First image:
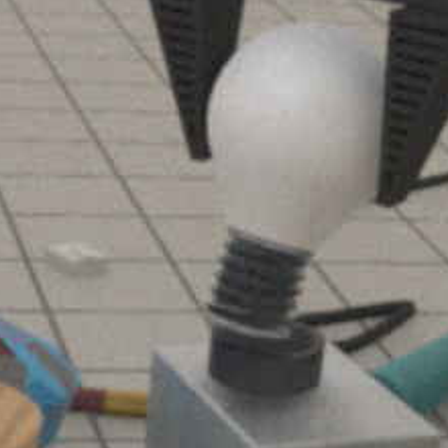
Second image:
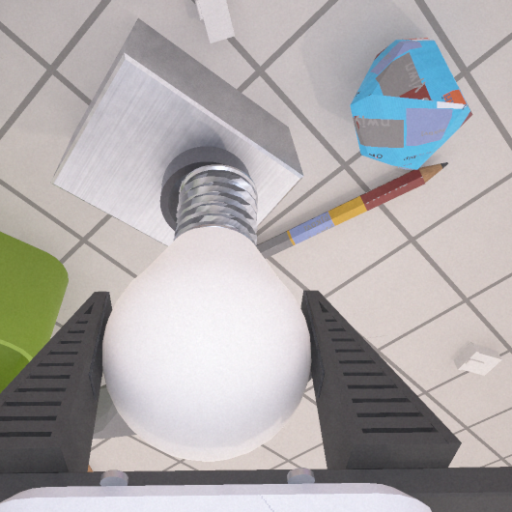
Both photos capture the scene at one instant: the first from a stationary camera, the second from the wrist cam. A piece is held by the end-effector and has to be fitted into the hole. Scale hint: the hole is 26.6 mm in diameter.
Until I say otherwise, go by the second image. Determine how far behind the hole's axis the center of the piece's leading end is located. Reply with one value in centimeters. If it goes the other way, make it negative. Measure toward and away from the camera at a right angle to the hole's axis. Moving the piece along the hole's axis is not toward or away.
-0.7
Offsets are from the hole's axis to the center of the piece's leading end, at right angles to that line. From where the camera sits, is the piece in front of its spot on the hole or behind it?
in front
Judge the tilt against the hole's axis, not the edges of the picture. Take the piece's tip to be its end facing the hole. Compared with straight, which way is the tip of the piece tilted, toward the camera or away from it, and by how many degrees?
Toward the camera, 16°
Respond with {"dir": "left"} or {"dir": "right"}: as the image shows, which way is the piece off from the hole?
{"dir": "right"}
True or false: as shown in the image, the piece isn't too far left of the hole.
True
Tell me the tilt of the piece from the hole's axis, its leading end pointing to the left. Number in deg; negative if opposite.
-5
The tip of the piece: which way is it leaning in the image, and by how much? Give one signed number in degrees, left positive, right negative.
-5°
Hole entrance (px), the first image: (267, 336)
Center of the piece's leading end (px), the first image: (243, 327)
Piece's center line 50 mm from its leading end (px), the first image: (298, 152)
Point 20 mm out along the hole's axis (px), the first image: (275, 268)
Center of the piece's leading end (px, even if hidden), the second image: (219, 191)
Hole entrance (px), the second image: (206, 204)
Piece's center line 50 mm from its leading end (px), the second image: (209, 325)
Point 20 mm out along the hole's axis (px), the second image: (207, 238)
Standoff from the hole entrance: 0.4 cm
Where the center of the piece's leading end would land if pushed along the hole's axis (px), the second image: (218, 186)
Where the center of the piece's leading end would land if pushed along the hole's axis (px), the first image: (242, 339)
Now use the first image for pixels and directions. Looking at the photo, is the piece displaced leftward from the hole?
Yes
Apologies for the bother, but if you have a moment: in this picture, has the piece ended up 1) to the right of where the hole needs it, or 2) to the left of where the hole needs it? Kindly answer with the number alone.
2
